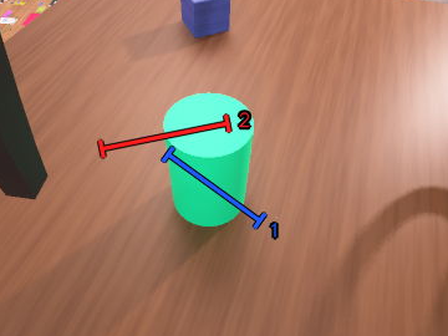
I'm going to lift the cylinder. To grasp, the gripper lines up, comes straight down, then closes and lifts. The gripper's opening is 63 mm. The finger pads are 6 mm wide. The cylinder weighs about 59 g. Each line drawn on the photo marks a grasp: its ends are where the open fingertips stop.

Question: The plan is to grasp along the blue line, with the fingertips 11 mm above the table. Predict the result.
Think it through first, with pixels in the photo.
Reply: Open fingertips: (168, 154) and (259, 220)
Way in: clear.
The fingers overlap it by 44 mm from their tips.
Width at the pads: 38 mm
Once gripped, the pads press on it head-on.
Weight: about 59 g
Center of mass: (208, 163), 1 mm horizontally from the middle of where it's gripped
The pads can hold that.
Answer: It's held firmly, and lifts cleanly.
